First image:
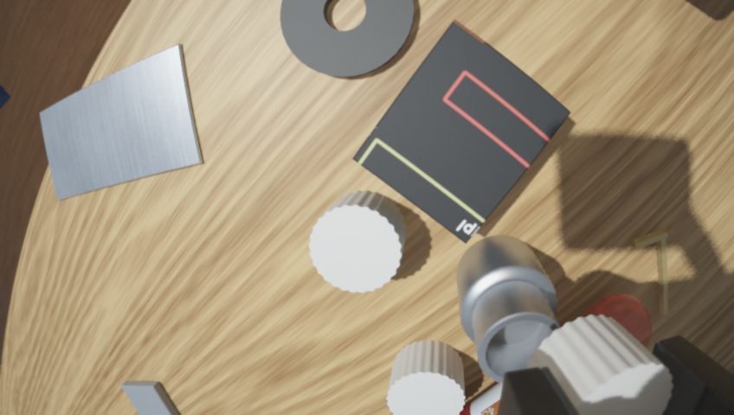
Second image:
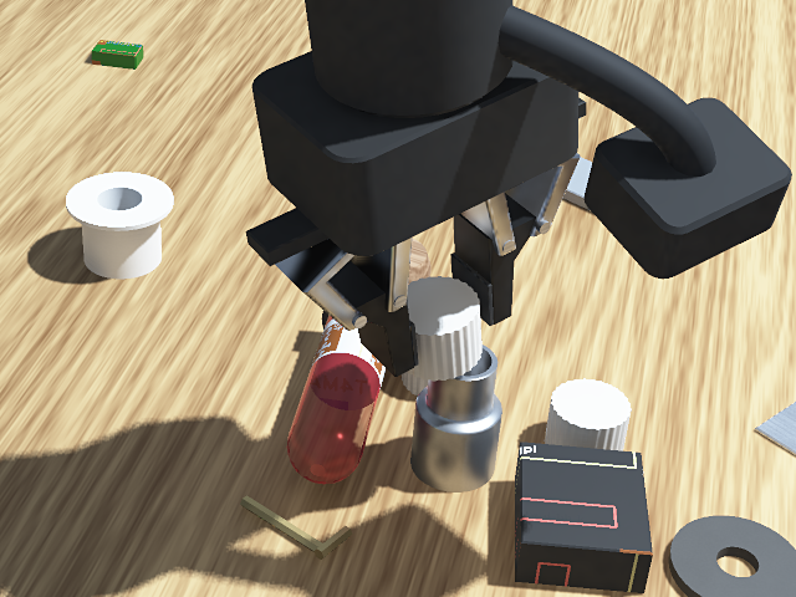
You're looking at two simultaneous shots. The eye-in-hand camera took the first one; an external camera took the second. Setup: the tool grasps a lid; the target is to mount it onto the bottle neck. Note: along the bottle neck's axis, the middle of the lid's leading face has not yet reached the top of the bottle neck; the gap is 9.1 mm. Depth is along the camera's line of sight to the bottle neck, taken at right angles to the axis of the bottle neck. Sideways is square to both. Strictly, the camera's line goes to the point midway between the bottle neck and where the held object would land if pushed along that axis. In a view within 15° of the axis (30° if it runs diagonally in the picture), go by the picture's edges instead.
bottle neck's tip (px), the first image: (521, 351)
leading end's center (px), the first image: (576, 367)
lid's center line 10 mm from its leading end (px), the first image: (594, 390)
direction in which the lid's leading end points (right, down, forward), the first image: [-0.01, -0.24, 0.97]
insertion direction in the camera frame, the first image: [0.17, -0.26, 0.95]
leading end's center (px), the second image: (438, 350)
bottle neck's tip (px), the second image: (464, 358)
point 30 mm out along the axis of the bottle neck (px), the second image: (472, 289)
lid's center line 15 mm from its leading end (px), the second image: (436, 318)
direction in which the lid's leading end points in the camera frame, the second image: [0.08, 0.75, 0.66]
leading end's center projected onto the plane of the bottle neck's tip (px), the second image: (436, 371)
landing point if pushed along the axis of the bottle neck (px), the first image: (567, 346)

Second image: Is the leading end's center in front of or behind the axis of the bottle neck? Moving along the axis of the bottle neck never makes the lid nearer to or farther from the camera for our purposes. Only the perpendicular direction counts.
in front

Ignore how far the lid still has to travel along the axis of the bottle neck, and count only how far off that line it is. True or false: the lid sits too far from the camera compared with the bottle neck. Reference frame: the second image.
False

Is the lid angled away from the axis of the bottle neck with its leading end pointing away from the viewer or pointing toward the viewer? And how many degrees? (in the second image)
away, 8°

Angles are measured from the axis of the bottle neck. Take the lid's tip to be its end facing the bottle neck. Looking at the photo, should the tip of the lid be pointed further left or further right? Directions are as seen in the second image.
It should be pointed further left.

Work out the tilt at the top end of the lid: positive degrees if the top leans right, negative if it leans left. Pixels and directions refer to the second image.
-7°

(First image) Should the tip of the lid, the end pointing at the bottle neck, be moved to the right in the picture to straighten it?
Yes
